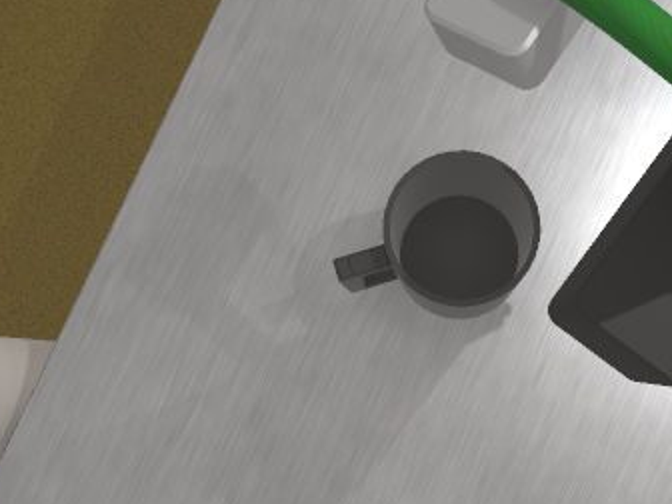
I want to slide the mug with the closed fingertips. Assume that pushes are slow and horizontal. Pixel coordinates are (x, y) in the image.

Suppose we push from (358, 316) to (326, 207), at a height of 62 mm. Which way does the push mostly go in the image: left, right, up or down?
up

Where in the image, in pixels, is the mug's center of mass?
(449, 247)

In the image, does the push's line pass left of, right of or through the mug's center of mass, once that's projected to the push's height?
Left of it

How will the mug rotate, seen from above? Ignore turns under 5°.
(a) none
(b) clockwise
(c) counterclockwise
b
